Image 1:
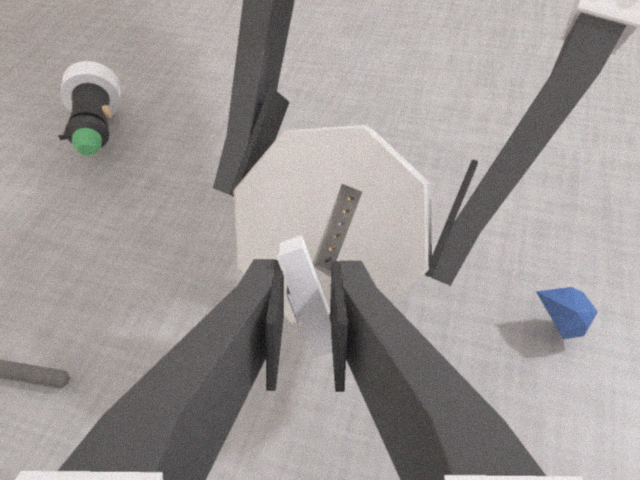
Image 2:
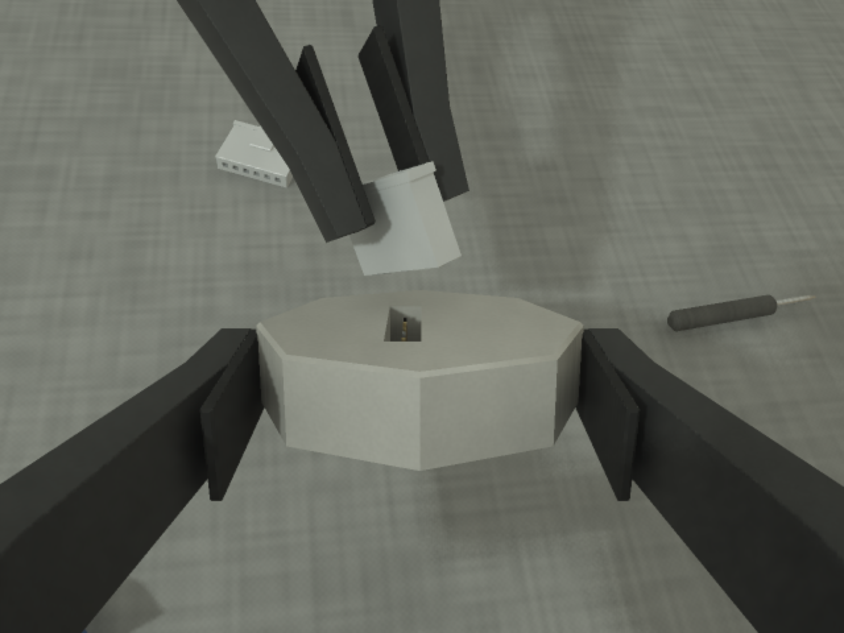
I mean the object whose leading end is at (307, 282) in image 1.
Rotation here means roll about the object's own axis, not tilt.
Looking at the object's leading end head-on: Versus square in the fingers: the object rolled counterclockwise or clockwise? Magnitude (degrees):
21° clockwise

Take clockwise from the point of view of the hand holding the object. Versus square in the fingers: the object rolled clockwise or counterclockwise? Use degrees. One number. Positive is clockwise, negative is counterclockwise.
-21

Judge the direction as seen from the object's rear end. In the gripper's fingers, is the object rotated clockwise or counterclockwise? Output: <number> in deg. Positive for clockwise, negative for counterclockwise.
-21
